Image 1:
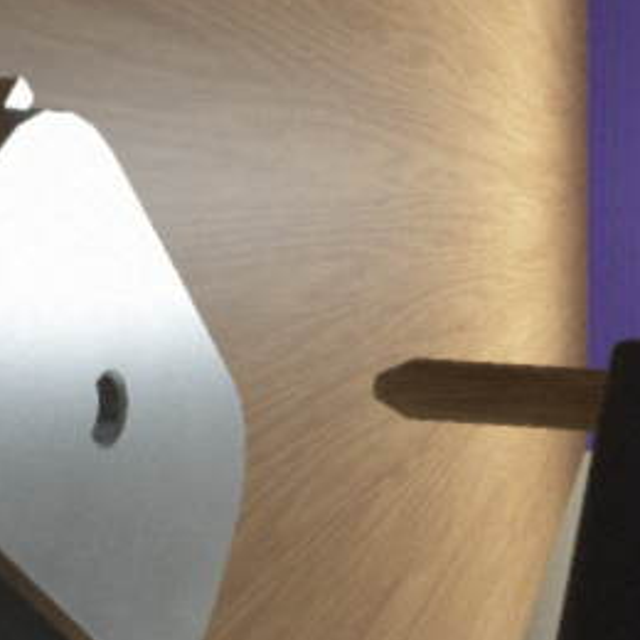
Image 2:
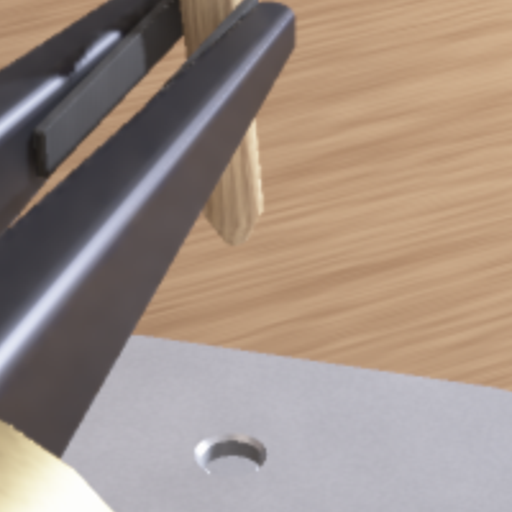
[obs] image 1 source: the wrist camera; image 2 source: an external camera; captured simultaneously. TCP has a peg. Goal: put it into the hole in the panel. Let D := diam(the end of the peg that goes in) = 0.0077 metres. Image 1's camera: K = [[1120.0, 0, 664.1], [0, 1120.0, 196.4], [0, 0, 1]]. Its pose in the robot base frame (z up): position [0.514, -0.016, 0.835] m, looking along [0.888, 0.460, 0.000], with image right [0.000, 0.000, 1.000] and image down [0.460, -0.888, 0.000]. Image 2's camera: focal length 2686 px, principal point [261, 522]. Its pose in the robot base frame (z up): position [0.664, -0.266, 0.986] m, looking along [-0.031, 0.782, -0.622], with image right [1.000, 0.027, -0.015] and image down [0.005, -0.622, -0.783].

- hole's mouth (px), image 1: [108, 408]
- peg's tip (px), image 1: [377, 386]
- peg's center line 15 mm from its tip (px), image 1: [494, 393]
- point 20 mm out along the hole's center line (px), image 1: [270, 408]
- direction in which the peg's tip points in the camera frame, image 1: [-1.00, -0.05, 0.09]
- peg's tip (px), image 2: [235, 238]
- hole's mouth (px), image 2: [231, 454]
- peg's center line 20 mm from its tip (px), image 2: [222, 108]
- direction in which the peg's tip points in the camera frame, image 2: [0.07, 0.73, 0.68]
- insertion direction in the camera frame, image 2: [0.02, 0.78, 0.62]
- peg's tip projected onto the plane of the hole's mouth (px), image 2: [240, 440]
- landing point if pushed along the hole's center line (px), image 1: [119, 386]
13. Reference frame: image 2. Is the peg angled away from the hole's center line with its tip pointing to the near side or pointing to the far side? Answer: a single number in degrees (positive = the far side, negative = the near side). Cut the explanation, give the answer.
4.5
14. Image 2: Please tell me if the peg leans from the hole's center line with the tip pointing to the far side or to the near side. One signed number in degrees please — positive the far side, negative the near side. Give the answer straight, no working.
4.5
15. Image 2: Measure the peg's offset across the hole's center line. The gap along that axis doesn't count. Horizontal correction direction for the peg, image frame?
left
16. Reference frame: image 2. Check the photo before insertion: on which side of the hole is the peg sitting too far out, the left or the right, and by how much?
The right, 1.4 mm
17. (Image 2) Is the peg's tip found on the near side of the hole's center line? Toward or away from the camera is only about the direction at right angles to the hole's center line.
no
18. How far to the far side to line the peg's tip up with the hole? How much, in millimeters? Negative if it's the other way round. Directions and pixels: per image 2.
-3.2
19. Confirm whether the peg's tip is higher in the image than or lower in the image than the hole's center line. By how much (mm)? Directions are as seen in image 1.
higher, 2.8 mm
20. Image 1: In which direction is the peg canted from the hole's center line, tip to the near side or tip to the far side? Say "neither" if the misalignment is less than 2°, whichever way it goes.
far side
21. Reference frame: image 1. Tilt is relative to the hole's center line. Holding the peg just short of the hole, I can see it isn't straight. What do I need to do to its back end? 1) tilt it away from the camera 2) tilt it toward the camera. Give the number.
1
